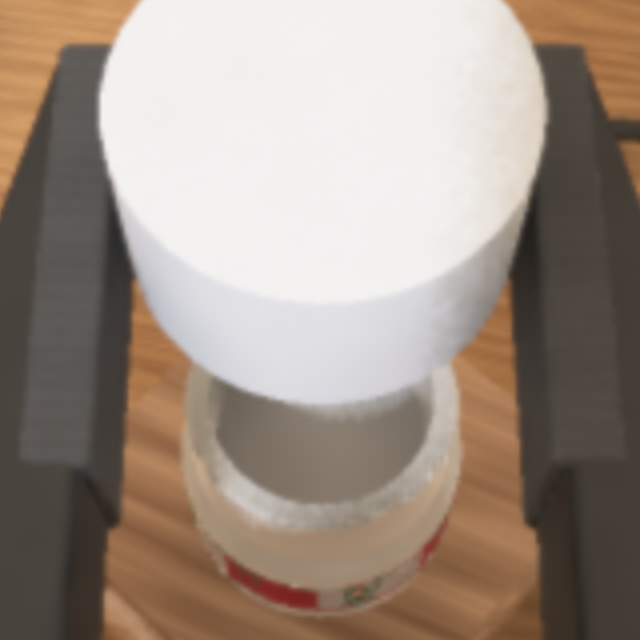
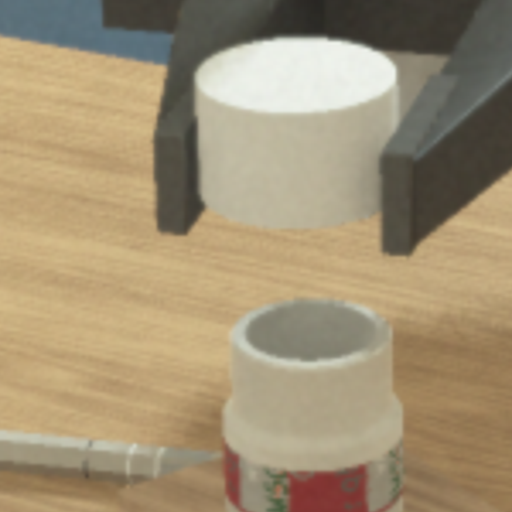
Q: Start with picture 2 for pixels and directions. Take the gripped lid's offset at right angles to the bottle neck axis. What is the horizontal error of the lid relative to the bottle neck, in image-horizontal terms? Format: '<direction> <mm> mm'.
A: left 1.4 mm
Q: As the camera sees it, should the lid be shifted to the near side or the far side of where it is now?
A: the far side
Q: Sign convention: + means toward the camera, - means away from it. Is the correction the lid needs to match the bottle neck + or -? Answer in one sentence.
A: The correction is -.
